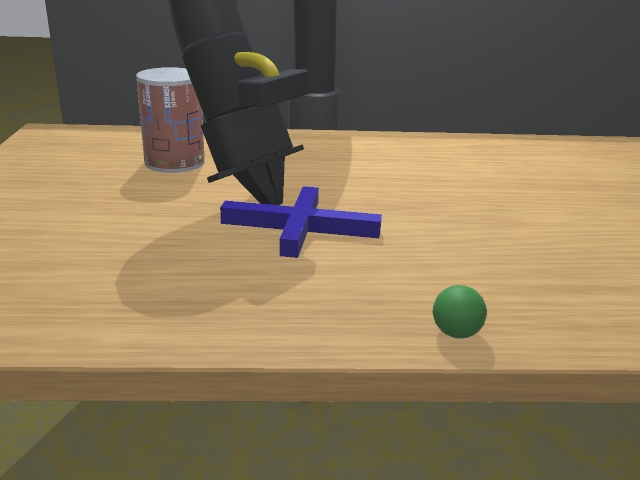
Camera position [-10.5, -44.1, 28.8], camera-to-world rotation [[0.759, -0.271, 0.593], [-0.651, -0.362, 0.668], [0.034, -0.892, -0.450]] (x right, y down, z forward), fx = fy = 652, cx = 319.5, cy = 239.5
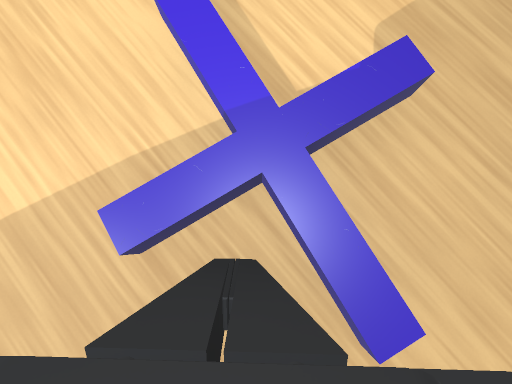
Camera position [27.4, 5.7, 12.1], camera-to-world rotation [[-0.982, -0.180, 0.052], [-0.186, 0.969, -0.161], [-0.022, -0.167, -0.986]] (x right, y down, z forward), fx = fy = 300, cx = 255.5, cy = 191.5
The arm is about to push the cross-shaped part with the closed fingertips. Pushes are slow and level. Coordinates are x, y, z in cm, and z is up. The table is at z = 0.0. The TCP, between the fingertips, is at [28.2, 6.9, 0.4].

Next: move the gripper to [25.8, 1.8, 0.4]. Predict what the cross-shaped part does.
It slides, and turns counterclockwise by about 25° (seen from above).

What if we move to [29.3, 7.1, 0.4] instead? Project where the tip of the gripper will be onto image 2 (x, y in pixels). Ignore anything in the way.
[204, 272]
